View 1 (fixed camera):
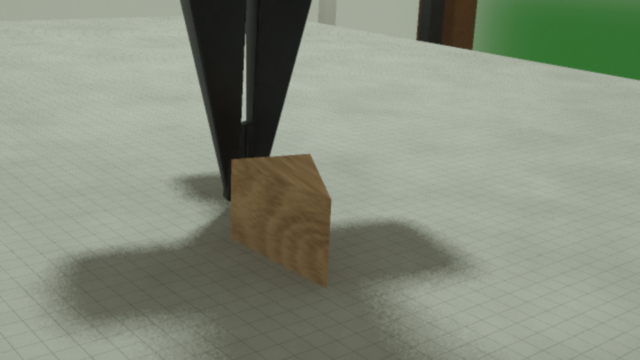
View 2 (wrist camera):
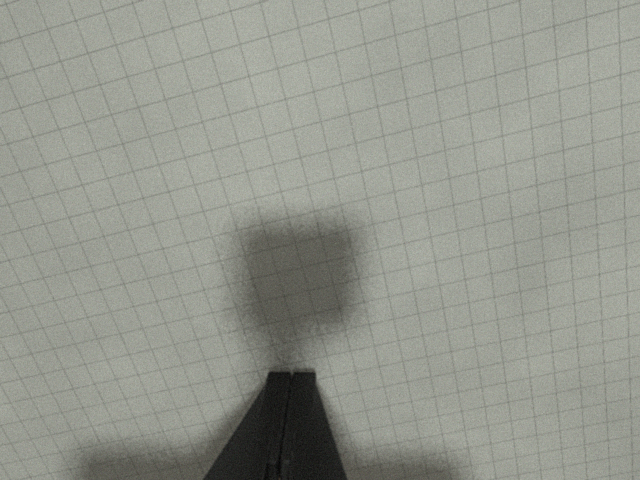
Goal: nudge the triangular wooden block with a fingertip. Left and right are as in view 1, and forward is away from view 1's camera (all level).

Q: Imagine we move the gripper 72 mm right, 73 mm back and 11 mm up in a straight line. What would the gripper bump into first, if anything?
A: The triangular wooden block
